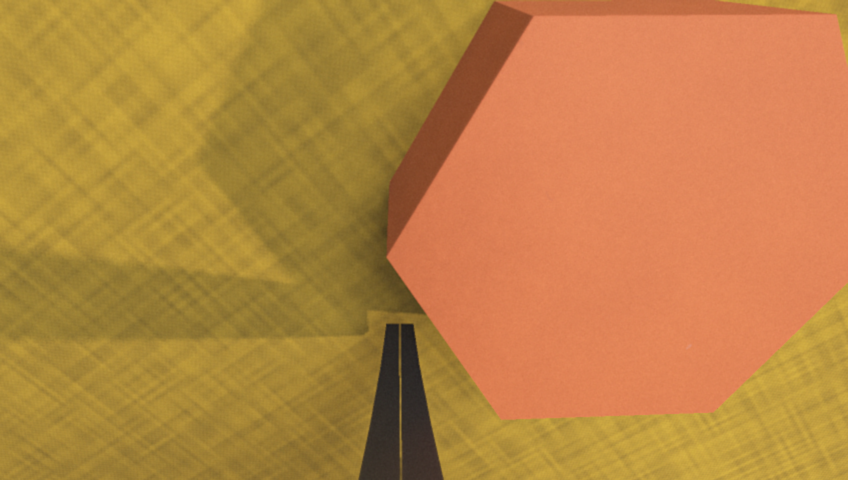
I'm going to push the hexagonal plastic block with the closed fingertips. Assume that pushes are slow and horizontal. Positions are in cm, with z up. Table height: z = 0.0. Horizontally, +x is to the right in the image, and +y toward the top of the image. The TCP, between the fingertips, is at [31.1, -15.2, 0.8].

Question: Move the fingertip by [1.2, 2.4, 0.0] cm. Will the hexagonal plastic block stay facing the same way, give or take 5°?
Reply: No.
